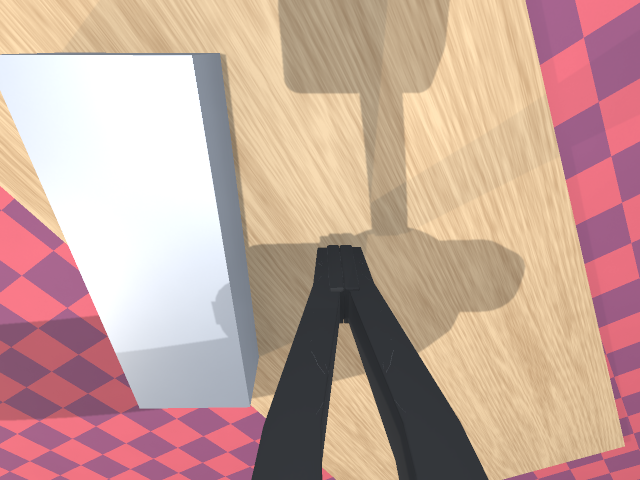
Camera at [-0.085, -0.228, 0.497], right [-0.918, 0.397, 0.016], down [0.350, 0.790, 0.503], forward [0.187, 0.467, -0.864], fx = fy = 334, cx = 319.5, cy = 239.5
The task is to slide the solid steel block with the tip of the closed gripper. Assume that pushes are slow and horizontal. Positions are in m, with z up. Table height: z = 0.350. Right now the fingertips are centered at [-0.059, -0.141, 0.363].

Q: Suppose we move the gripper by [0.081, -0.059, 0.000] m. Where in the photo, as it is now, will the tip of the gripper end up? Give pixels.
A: [121, 222]

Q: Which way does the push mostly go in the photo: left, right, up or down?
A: left

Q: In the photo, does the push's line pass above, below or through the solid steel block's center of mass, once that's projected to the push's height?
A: Above it

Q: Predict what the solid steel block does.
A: It slides, and turns counterclockwise by about 25° (seen from above).

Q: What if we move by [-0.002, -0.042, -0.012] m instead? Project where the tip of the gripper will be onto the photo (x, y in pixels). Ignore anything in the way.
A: [307, 174]
